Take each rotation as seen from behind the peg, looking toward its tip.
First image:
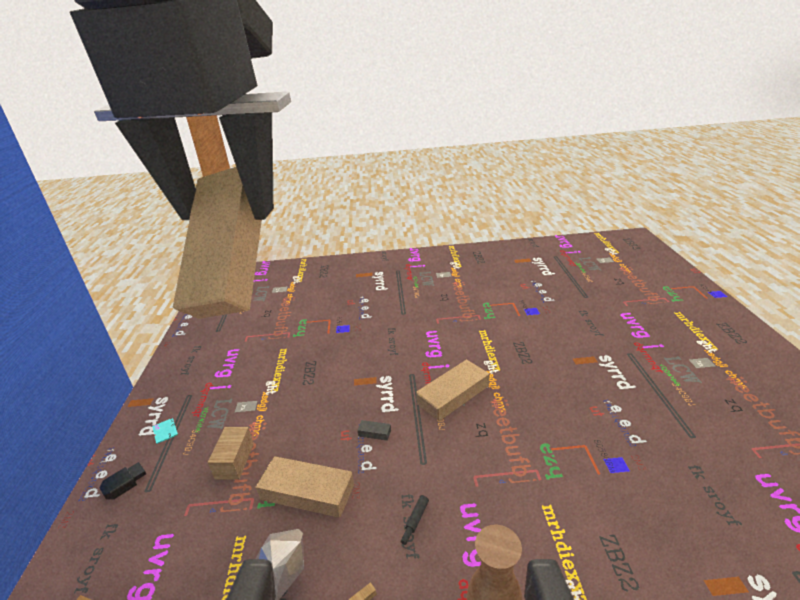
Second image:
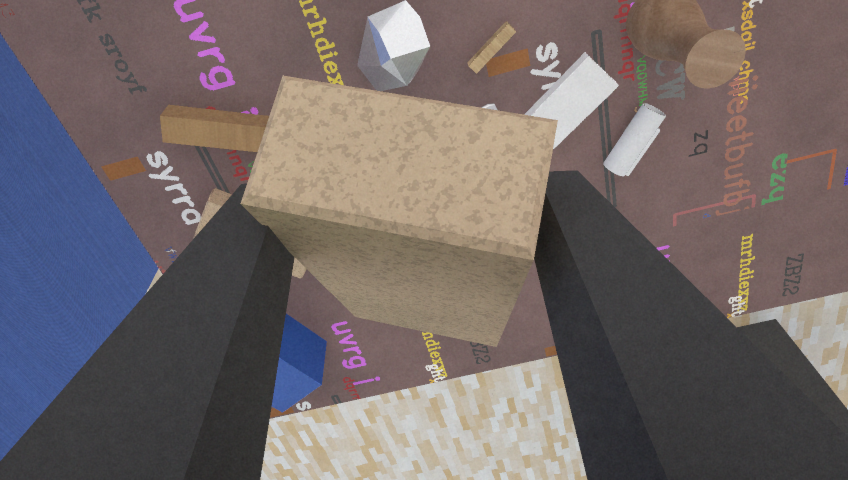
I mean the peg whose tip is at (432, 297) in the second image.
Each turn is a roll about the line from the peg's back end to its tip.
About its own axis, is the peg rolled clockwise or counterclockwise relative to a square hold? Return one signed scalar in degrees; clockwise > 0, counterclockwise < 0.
15
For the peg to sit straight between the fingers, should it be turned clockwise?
no
